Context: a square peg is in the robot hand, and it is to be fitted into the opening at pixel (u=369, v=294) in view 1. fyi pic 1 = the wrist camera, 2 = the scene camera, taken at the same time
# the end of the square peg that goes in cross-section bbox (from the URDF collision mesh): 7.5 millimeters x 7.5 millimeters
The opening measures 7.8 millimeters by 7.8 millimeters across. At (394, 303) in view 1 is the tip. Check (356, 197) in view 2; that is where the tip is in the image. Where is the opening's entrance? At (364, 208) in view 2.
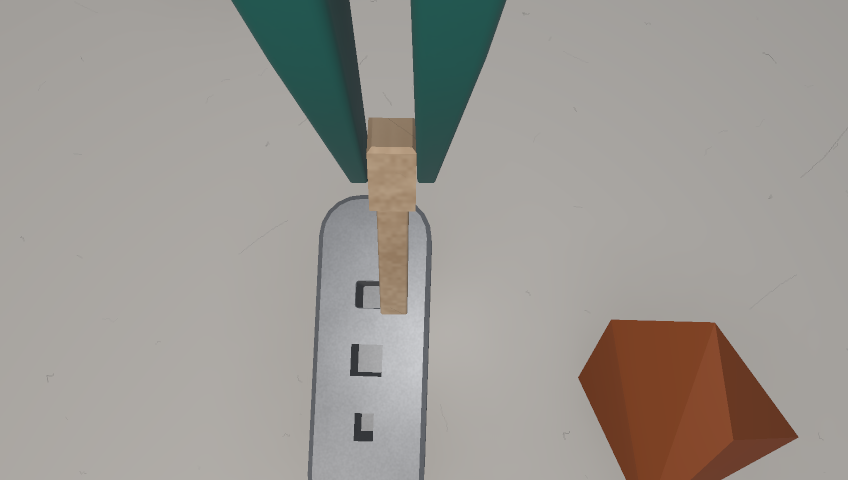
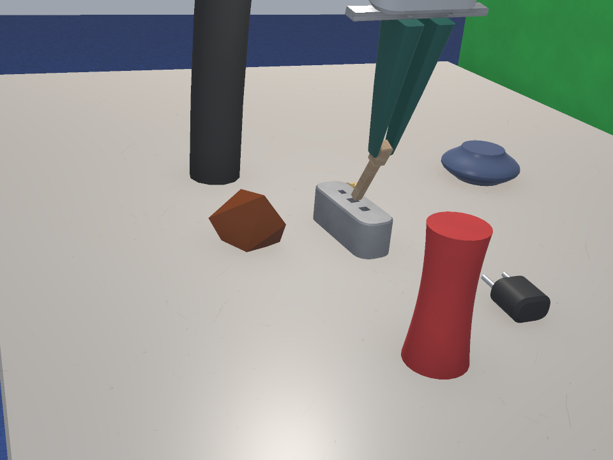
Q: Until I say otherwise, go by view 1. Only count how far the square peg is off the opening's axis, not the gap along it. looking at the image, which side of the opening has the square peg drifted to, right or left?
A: right
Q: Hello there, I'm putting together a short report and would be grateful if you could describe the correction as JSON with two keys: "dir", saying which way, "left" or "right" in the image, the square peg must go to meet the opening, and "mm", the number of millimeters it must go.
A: {"dir": "left", "mm": 8}
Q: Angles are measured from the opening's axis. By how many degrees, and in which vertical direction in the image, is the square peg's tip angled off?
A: 30.0° down
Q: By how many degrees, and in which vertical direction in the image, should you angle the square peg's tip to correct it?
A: 30.0° up
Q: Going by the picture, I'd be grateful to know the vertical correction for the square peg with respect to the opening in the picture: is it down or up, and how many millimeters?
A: Up, 3 mm
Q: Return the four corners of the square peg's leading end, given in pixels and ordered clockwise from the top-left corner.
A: (382, 293), (406, 294), (405, 314), (382, 313)
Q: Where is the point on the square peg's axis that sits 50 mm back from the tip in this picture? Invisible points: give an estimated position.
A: (392, 187)
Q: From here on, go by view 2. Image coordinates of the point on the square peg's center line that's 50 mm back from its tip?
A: (377, 159)
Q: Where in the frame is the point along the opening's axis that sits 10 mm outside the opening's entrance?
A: (365, 198)
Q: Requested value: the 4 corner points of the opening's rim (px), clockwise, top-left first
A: (358, 207), (366, 206), (370, 210), (363, 211)
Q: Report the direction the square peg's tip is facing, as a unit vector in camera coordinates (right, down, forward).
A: [-0.28, 0.56, 0.78]
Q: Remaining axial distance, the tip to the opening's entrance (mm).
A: 11 mm
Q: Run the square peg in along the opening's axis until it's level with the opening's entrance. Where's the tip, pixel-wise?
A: (354, 208)
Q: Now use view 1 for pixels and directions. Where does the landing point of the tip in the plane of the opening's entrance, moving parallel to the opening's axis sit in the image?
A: (396, 305)
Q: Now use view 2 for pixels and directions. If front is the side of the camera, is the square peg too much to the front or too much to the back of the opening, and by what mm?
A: Too much to the front, 2 mm.
